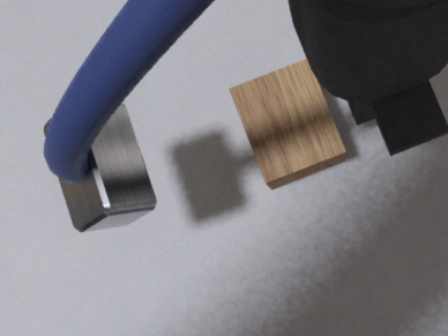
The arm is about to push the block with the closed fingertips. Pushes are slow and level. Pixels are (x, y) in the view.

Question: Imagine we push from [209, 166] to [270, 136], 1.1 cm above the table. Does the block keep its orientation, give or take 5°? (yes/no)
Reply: yes
